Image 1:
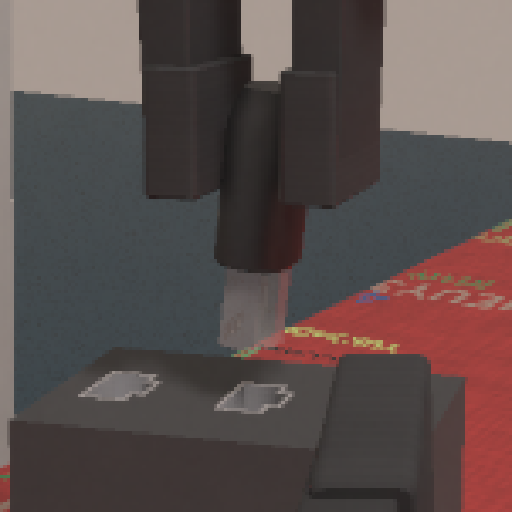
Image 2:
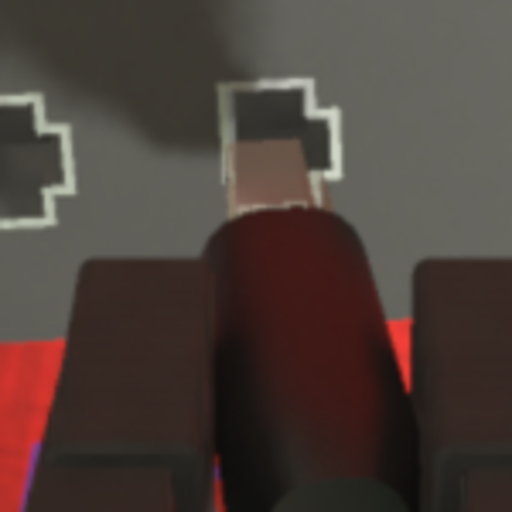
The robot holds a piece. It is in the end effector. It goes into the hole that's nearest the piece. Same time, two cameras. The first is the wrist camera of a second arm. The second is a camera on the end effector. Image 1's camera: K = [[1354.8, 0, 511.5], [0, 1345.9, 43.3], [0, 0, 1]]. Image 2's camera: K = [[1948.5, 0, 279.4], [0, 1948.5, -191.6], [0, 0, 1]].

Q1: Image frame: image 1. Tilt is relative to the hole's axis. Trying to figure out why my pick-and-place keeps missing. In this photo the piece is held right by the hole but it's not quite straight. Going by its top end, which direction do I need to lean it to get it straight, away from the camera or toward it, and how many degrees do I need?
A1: Away from the camera, 2°
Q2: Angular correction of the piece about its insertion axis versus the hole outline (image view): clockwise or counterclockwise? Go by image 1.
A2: counterclockwise
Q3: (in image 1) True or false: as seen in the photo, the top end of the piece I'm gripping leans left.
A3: False
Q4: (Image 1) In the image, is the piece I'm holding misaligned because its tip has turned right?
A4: No
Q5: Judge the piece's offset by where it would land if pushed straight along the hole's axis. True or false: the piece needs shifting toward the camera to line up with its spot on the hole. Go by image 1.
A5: True
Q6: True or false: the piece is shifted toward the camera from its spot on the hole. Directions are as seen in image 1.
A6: False
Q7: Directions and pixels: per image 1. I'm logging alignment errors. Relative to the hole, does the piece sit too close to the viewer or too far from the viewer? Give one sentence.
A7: It sits too far from the viewer.
